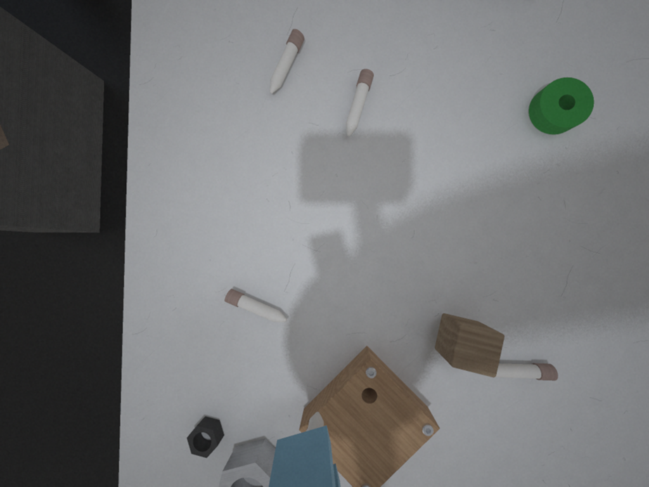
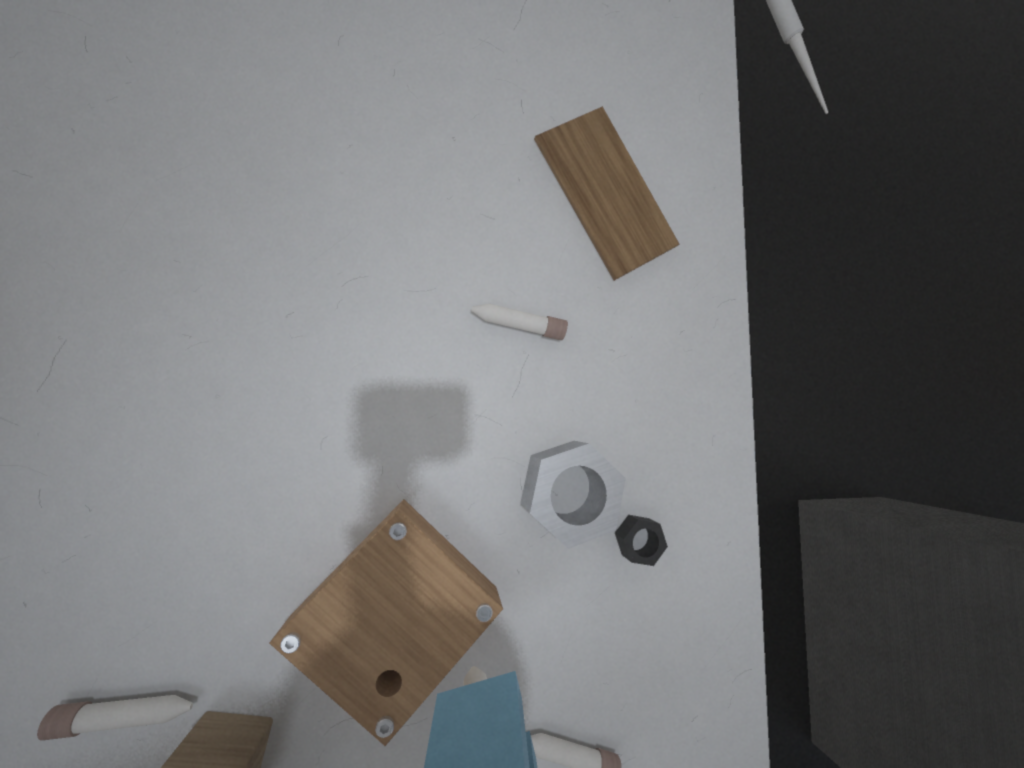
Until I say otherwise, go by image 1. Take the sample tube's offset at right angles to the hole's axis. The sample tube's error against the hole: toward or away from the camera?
Away

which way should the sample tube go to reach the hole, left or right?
right

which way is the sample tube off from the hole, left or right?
left
